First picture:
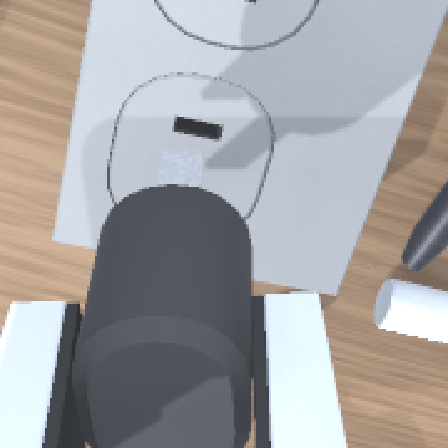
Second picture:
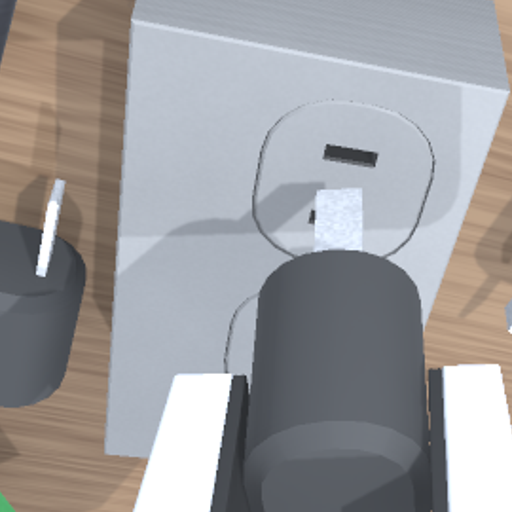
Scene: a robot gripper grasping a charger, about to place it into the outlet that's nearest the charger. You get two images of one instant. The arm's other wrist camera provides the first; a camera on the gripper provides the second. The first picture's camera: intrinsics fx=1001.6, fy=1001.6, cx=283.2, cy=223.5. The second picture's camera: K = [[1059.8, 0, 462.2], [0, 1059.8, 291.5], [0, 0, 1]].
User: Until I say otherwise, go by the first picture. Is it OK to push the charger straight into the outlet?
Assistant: Not yet. Twist the charger 15.3° clockwise, as seen from its tail end. Then slide it straight in.

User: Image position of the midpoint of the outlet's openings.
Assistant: (189, 161)

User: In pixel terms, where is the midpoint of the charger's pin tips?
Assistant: (186, 187)

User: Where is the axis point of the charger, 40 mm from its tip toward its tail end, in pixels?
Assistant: (167, 367)

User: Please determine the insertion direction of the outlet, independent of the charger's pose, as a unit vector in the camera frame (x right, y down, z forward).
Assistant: [-0.02, -0.59, 0.81]

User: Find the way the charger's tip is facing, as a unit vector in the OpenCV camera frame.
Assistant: [-0.02, -0.59, 0.81]

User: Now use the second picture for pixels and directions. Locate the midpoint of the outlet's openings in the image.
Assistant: (342, 189)

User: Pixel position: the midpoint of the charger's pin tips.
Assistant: (343, 225)

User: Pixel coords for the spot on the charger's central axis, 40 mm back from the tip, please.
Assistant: (340, 452)

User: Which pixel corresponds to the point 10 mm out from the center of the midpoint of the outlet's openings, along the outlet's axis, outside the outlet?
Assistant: (341, 234)

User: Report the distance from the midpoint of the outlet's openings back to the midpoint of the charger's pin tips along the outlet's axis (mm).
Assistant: 7.9 mm

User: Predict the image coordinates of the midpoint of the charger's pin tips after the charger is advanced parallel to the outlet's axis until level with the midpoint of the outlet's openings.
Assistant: (343, 190)

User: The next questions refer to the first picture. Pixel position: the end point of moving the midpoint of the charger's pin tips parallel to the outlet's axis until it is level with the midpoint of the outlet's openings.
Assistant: (188, 160)
